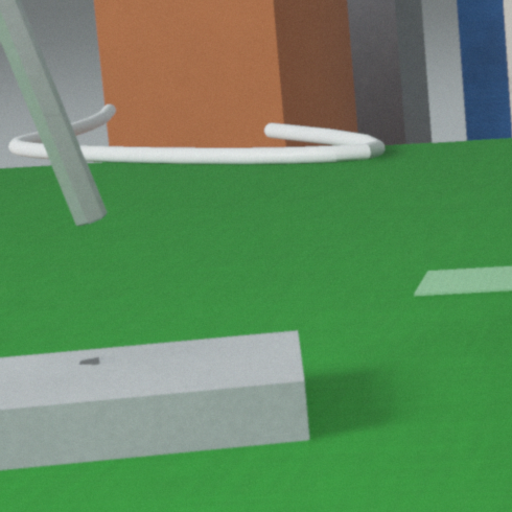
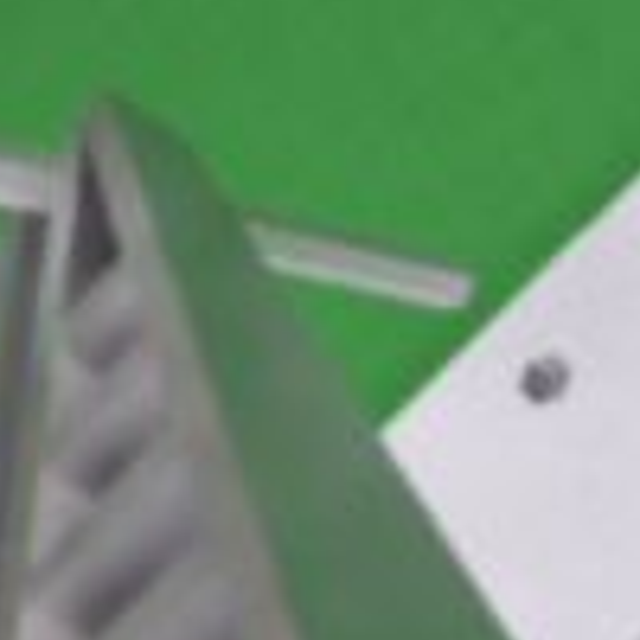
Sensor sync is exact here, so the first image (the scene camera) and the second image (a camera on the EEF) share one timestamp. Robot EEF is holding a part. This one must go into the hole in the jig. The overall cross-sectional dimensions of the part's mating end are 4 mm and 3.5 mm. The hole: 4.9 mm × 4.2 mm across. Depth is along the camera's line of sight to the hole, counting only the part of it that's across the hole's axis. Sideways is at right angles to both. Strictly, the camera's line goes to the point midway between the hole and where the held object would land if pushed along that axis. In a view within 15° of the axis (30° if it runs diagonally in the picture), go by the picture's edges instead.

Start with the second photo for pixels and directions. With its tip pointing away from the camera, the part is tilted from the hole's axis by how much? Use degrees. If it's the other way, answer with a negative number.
0
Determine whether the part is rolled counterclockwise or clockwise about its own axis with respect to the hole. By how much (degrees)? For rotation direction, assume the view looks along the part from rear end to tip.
Hard to tell from this view: somewhere between 16° clockwise and 20° counterclockwise. I'd look again from closer, or from another side.
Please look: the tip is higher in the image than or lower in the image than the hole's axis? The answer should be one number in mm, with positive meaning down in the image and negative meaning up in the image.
-1.1
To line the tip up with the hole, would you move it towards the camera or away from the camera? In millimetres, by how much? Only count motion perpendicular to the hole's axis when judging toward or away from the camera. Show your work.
The second photo: tip at (455, 283), hole at (545, 379)
The first photo: tip at (92, 220), hole at (97, 360)
Let g be the gap along the axis, d the offset away from the second photo's camera, and s the offset downward in the second photo
s ≈ -1.1 mm
In the second photo it looks 10.1 mm out along the axis: 0.51 g + 0.86 d = 10.1
In the first photo it looks 16.7 mm out along the axis: 0.98 g + 0.19 d = 16.7
Solving: g = 16.7 mm, d = 1.9 mm
=> 1.9 mm towards
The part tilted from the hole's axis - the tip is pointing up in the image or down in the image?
Up
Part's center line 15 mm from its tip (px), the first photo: (44, 103)
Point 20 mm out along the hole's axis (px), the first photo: (80, 195)
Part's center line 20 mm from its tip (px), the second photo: (291, 243)
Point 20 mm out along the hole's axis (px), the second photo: (442, 292)
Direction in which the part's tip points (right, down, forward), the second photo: [0.70, 0.15, 0.70]
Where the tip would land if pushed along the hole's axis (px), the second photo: (539, 355)
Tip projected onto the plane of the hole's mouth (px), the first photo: (106, 356)
